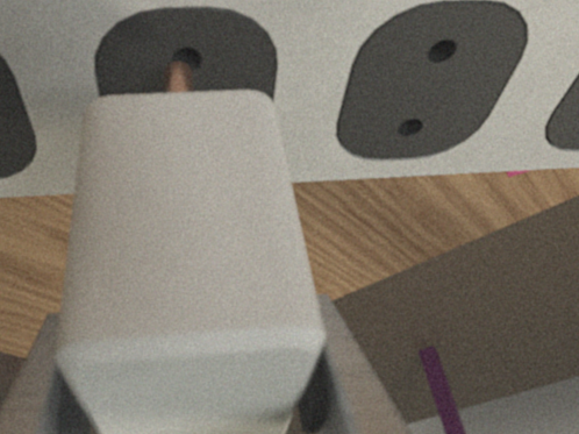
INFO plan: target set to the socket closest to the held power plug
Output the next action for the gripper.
Move the held power plug 2 mm right and 2 mm farther from the camera. Then slide it straight in.
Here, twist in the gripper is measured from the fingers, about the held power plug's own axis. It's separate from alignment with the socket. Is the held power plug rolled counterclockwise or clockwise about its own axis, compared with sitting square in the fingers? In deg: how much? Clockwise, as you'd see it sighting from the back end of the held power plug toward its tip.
0 degrees
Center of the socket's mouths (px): x=188, y=101
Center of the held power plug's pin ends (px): x=180, y=113
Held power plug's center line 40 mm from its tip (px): x=191, y=337
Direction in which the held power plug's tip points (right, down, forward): [-0.09, -0.76, 0.65]
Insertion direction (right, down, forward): [-0.09, -0.76, 0.65]
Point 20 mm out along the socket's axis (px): x=193, y=187
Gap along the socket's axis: 5 mm
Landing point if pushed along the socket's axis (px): x=179, y=93
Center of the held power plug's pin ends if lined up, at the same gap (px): x=189, y=121
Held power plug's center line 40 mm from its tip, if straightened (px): x=190, y=337
